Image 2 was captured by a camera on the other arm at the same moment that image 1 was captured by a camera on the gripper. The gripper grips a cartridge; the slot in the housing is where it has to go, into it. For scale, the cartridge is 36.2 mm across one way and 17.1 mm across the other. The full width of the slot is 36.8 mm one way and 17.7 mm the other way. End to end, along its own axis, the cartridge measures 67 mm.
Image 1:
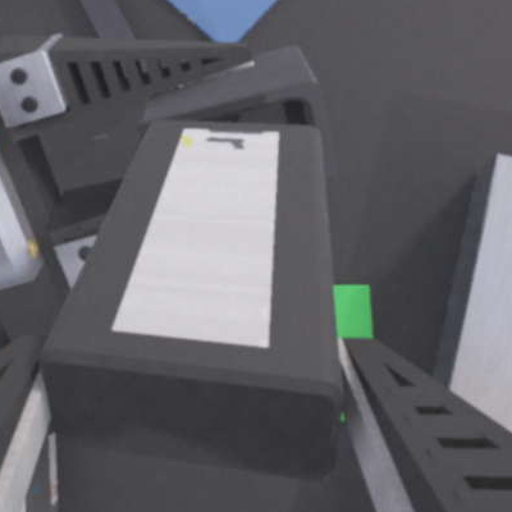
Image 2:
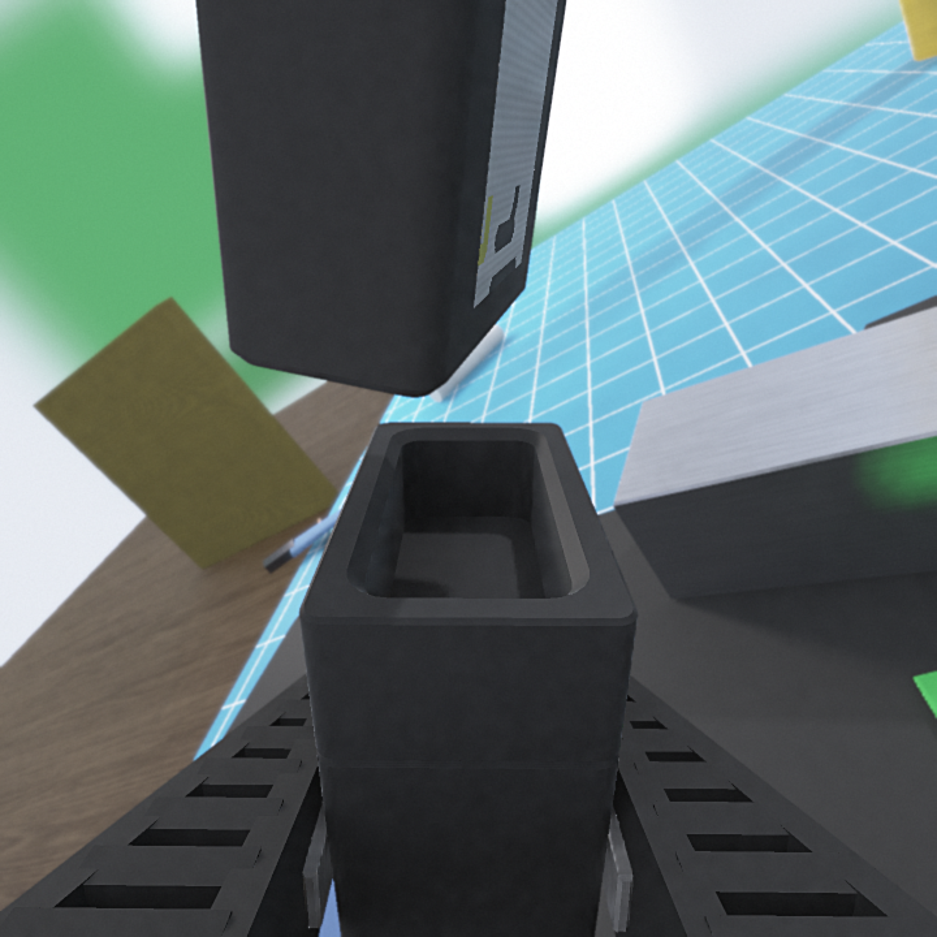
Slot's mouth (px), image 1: (237, 150)
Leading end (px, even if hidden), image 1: (232, 155)
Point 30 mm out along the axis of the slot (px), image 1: (239, 204)
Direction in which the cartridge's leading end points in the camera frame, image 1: [0.20, -0.45, 0.87]
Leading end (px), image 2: (408, 320)
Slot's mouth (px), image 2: (468, 489)
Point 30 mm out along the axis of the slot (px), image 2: (468, 183)
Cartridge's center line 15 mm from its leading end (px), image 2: (417, 146)
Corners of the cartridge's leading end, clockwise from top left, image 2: (237, 362), (398, 273), (518, 293), (424, 401)
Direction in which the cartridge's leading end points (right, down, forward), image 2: [-0.09, 0.86, 0.50]
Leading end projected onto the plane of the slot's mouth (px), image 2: (414, 488)
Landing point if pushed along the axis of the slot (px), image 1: (232, 129)
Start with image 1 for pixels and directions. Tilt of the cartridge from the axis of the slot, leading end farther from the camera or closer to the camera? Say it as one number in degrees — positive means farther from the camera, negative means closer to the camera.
-7
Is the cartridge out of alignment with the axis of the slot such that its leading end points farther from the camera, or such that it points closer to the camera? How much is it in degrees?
7 deg closer
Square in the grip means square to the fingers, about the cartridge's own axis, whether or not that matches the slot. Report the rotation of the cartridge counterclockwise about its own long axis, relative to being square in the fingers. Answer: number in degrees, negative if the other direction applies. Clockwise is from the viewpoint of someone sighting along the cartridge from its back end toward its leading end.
+1
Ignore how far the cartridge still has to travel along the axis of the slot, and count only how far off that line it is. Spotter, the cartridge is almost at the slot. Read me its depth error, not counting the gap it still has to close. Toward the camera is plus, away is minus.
+5.7 mm
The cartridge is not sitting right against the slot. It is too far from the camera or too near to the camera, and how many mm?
Too near to the camera, by 5.7 mm.
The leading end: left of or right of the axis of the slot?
Left
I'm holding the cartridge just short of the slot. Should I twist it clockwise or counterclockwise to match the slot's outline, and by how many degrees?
Counterclockwise, 15 degrees.
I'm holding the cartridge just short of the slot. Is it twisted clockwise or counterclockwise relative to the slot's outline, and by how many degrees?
Clockwise, 15 degrees.
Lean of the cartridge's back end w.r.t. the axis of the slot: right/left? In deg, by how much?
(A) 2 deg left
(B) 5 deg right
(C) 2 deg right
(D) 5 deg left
D
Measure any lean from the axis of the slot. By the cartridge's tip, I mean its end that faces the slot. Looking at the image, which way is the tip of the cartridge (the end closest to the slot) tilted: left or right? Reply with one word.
right
